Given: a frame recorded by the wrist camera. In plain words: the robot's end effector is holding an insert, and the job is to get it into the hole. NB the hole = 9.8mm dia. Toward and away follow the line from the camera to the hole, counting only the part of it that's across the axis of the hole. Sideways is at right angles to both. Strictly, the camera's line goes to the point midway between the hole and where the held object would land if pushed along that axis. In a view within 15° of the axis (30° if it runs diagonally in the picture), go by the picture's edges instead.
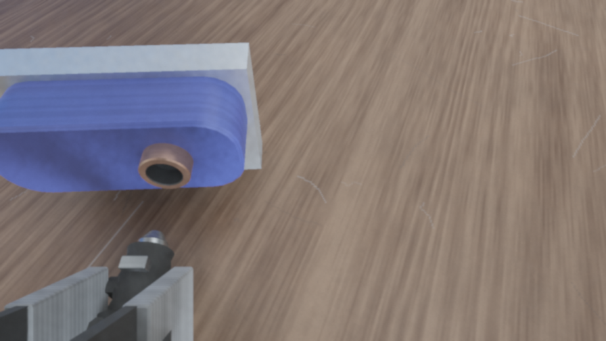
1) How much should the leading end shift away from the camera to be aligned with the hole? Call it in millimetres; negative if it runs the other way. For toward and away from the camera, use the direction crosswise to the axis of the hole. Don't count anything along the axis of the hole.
-14.6

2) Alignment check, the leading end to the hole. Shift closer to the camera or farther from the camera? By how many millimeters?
closer, 14.6 mm

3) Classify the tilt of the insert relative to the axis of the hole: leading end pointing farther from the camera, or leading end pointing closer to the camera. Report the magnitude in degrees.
closer, 1 degree

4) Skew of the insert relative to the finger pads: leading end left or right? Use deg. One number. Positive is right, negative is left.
0
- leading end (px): [156, 233]
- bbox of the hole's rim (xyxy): [146, 164, 182, 185]
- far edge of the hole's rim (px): [162, 184]
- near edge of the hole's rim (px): [166, 164]
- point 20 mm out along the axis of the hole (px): [149, 237]
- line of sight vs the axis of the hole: 54 degrees
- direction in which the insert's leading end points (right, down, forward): [0.00, -0.79, 0.62]
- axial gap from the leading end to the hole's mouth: 11.1 mm
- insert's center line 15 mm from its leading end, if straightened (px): [144, 283]
